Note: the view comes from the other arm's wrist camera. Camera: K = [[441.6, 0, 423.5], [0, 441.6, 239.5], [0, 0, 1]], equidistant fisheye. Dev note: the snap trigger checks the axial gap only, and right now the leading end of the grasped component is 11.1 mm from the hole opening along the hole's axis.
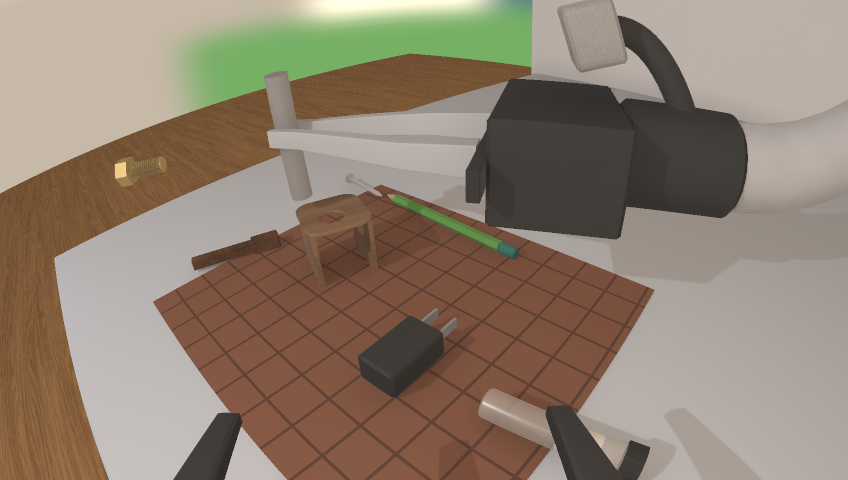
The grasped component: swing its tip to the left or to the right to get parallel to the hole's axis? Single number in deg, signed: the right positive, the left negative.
-2
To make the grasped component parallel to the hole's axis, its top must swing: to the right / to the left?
Right
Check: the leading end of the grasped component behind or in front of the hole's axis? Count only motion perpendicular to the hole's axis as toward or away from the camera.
Behind
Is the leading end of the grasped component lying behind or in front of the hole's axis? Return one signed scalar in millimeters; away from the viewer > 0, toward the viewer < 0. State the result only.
15.5
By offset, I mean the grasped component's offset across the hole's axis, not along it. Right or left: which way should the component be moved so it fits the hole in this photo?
right
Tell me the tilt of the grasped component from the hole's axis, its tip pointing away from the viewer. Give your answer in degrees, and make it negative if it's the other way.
4
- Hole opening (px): (332, 216)
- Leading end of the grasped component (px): (302, 195)
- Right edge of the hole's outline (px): (344, 214)
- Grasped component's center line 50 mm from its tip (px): (285, 123)
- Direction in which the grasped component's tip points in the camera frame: [0.07, 0.80, 0.59]
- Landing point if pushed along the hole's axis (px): (305, 210)
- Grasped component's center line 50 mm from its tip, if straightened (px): (288, 121)
